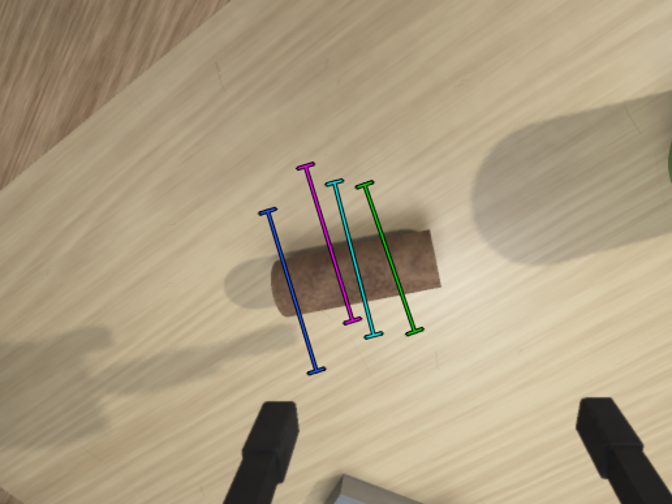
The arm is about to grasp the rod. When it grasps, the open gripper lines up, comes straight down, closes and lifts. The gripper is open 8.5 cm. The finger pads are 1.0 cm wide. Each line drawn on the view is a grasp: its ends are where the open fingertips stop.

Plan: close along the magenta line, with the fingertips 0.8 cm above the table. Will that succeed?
Yes
